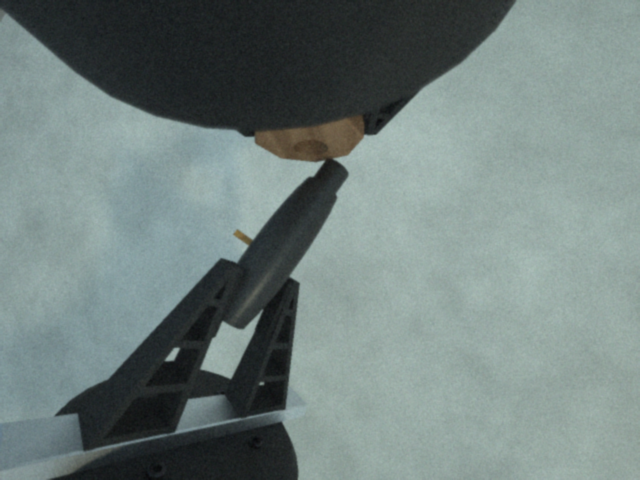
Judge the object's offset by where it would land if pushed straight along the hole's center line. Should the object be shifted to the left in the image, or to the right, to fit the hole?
It should be shifted to the left.
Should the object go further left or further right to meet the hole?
left
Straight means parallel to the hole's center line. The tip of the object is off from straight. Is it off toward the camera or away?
away
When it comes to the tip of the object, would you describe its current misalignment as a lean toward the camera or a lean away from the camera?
Away
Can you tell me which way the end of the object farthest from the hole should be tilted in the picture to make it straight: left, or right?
Right
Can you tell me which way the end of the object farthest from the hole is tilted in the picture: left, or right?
Left
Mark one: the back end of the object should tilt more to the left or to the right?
right
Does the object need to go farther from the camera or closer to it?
Closer to the camera, by 9.1 mm.
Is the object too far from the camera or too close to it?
Too far from the camera, by 9.1 mm.
